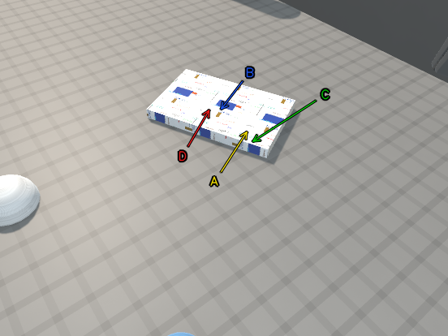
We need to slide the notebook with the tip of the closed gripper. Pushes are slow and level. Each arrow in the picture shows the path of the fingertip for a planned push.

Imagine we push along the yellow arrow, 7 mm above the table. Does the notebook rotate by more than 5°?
Yes
